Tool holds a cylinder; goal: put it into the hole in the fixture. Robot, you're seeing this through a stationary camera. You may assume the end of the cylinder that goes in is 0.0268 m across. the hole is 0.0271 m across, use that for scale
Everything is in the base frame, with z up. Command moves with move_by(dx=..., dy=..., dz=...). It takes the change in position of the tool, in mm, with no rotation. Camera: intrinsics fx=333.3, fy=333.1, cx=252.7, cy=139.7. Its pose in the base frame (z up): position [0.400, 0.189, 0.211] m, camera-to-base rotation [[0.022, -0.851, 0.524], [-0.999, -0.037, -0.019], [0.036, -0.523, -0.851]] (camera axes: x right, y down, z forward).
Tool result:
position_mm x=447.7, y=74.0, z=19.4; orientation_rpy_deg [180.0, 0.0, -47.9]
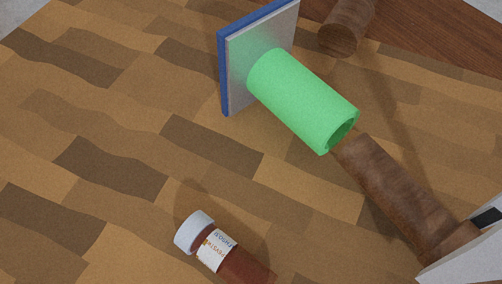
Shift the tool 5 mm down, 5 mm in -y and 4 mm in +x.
move_by(dx=4.0, dy=-5.0, dz=-5.0)
